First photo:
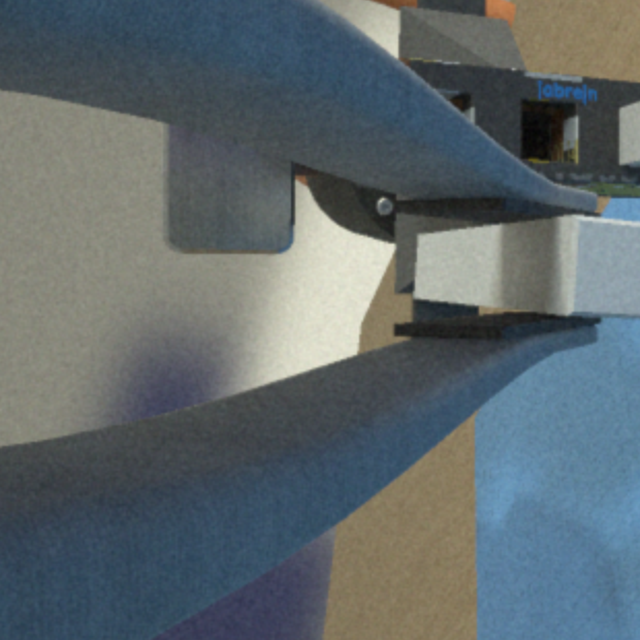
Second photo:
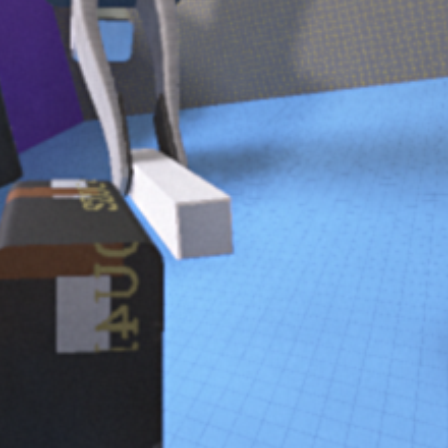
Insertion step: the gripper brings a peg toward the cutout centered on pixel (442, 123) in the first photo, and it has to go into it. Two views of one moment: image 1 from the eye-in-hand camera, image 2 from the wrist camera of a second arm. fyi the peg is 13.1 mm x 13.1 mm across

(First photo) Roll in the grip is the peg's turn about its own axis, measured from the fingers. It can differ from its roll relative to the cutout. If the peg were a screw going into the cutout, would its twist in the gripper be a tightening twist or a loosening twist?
It would be a tightening twist of 4 degrees.

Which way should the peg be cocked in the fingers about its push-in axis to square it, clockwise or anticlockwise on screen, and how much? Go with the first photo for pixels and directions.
anticlockwise, 4°

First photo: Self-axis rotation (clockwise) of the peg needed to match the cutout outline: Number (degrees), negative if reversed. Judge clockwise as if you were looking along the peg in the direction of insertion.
-4

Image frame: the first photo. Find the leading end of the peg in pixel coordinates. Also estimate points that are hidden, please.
(445, 268)

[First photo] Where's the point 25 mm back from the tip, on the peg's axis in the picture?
(485, 268)

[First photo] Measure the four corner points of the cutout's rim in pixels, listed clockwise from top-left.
(411, 88), (472, 94), (472, 156), (411, 152)

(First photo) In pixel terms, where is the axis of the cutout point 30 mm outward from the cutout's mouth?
(490, 98)

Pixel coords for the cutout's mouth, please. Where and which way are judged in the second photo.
(69, 232)

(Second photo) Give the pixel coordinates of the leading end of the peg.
(205, 229)

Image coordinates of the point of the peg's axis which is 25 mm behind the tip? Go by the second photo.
(174, 200)

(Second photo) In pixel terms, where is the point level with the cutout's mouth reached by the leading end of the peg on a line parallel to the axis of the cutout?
(207, 231)

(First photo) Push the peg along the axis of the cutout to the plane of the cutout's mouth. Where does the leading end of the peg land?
(444, 268)
